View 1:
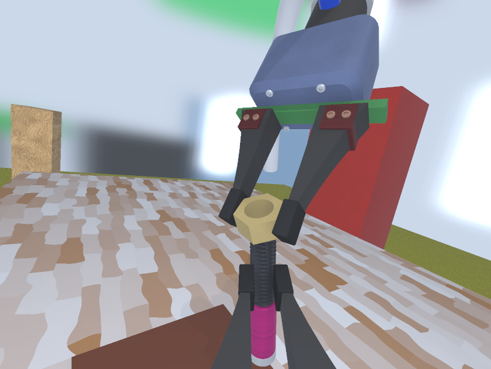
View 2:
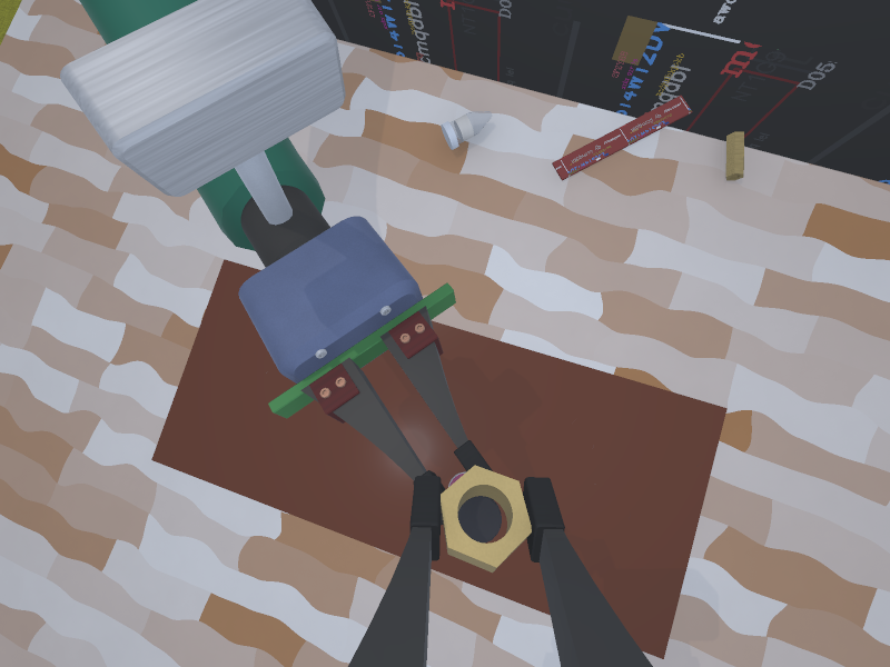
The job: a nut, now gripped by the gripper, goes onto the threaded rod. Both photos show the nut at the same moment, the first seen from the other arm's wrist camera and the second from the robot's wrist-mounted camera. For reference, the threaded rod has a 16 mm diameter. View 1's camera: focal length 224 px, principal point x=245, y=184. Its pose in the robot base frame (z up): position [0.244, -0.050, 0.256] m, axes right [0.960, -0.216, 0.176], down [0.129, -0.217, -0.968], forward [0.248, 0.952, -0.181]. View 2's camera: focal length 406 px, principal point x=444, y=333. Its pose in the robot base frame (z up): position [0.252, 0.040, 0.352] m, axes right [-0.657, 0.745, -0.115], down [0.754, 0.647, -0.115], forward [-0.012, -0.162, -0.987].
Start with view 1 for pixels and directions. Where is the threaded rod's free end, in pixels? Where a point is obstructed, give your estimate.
x=263, y=235
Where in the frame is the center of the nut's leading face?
x=262, y=226
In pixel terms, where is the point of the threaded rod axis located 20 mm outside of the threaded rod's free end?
x=263, y=203
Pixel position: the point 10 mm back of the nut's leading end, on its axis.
x=259, y=213
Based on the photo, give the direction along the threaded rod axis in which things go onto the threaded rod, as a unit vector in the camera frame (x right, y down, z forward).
[0.01, 0.97, 0.23]
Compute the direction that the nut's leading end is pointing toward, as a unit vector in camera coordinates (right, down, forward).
[0.21, 0.84, 0.50]
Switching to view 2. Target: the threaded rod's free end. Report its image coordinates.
x=479, y=519
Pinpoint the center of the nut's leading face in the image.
x=481, y=522
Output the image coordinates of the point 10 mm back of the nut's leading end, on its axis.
x=484, y=515
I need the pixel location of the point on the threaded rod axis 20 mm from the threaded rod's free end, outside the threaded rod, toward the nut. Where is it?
x=486, y=531
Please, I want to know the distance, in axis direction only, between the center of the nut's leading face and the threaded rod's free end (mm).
5.6 mm
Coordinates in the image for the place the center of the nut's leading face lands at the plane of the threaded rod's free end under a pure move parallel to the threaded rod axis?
x=480, y=519
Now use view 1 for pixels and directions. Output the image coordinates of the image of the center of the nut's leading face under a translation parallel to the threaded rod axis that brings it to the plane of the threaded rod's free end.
x=262, y=235
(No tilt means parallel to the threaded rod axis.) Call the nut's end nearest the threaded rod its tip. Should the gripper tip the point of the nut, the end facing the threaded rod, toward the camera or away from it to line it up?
Toward the camera
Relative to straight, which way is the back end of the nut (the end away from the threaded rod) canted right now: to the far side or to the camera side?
Camera side
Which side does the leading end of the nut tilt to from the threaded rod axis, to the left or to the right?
Right
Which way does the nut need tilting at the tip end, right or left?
Left
